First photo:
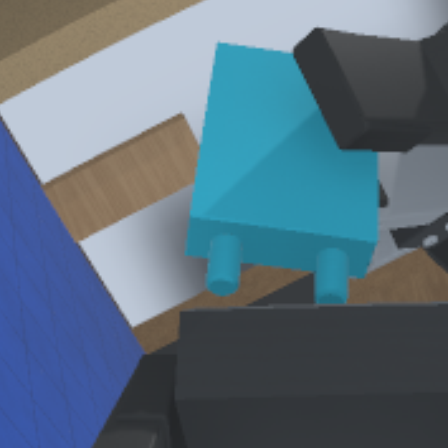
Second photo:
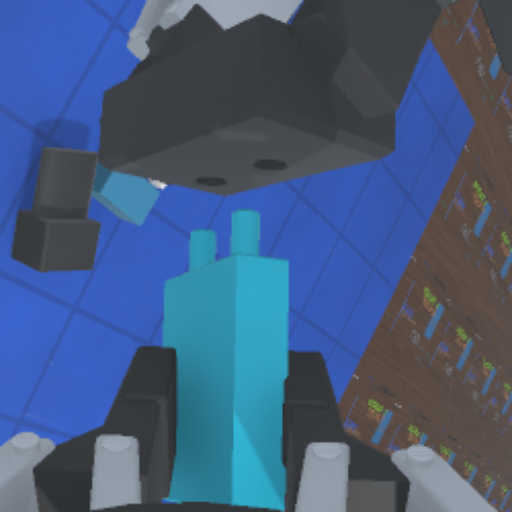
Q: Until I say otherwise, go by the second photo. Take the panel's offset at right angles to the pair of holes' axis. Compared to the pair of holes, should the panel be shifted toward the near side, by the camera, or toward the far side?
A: Toward the near side, 3.9 mm.
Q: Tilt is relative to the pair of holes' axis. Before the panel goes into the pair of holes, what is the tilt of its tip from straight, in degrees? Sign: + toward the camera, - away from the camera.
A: -2.6°
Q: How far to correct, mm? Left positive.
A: -2.8 mm
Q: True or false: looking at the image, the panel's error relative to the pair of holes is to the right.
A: False
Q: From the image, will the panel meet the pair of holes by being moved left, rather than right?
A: No
